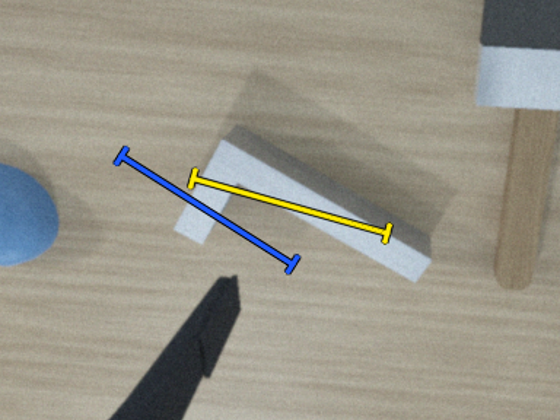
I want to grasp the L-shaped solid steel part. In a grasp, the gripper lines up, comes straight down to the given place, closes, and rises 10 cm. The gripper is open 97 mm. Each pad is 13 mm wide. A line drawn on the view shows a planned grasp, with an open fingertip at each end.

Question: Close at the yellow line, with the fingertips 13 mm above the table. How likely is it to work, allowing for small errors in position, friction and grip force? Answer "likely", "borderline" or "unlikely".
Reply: unlikely
